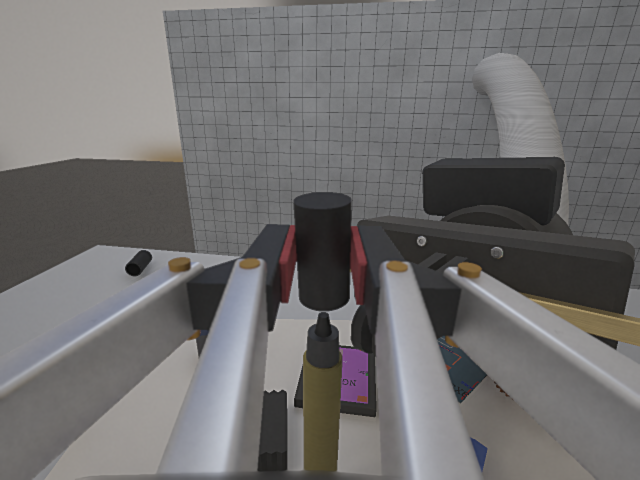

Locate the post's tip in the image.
[323, 314]

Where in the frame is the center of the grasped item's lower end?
[324, 296]

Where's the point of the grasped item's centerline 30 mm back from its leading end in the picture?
[322, 210]

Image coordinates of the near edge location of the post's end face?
[323, 317]

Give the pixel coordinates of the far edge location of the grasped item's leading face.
[324, 283]

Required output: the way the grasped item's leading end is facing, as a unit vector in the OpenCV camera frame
[0.03, 0.91, 0.41]

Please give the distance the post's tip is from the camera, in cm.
12.2 cm

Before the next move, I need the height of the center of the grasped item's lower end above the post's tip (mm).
10 mm

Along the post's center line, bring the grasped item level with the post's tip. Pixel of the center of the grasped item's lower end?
[323, 321]

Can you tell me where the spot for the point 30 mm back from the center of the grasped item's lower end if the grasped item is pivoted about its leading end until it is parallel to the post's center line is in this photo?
[326, 209]

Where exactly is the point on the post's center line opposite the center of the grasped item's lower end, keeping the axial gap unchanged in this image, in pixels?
[324, 290]

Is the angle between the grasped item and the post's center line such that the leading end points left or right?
Right

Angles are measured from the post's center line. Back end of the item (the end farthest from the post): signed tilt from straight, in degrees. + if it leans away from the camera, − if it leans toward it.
-2°

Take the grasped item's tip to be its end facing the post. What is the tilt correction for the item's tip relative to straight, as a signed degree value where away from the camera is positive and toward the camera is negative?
-2°

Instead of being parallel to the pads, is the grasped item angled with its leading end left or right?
Right

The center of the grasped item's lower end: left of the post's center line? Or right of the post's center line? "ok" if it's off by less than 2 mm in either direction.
ok

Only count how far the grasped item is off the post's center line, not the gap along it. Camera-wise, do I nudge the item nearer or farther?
farther
